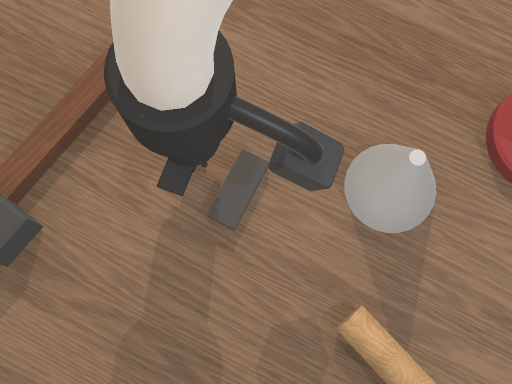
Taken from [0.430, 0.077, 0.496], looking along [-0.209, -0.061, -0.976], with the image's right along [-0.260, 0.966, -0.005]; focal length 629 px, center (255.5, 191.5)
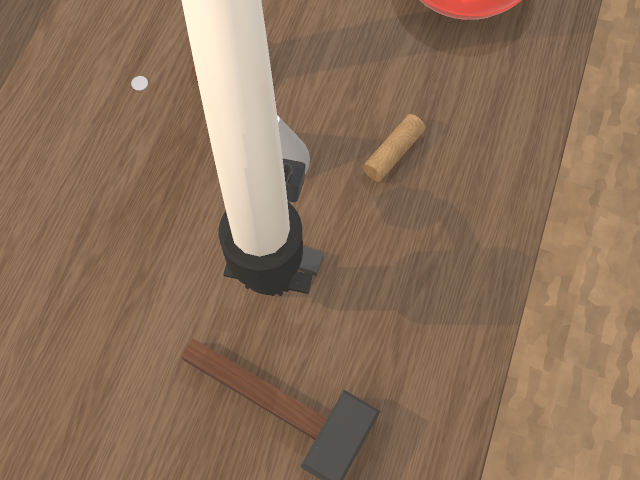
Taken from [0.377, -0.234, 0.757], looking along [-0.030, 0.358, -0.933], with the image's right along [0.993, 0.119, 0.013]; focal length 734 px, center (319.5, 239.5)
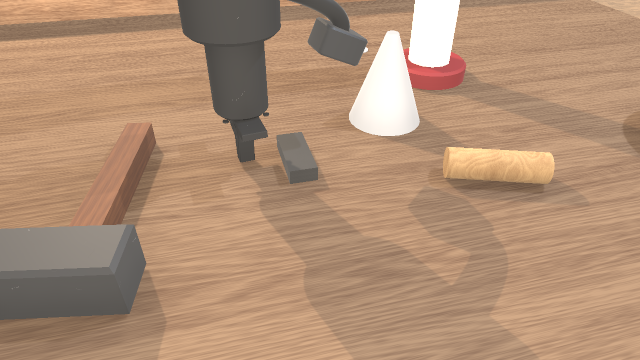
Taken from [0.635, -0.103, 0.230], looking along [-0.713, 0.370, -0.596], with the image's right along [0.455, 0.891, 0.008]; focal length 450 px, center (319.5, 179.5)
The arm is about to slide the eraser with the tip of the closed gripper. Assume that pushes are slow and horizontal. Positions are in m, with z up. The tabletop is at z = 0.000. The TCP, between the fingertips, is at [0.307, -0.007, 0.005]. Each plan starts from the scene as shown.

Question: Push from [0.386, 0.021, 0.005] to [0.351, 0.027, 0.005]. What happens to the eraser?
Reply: It slides along with almost no turn.

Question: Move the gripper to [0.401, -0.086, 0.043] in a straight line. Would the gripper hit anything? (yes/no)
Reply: no

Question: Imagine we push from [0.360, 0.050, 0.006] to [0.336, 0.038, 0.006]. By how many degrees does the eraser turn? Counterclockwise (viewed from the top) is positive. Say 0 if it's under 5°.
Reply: -11

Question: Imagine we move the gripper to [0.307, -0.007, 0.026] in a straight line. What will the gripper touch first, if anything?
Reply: Nothing

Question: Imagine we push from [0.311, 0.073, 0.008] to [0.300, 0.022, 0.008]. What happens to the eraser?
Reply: It slides, and turns counterclockwise by about 50° (seen from above).

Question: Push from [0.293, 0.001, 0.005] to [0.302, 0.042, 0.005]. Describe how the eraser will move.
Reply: It slides, and turns clockwise by about 35° (seen from above).

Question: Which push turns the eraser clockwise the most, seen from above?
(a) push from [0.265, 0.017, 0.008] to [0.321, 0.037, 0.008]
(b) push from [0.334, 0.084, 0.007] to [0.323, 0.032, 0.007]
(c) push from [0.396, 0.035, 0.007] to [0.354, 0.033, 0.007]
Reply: (a)

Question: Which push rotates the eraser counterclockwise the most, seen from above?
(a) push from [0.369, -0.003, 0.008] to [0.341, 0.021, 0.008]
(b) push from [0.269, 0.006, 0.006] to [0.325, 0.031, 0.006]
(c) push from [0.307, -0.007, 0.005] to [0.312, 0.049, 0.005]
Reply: (a)
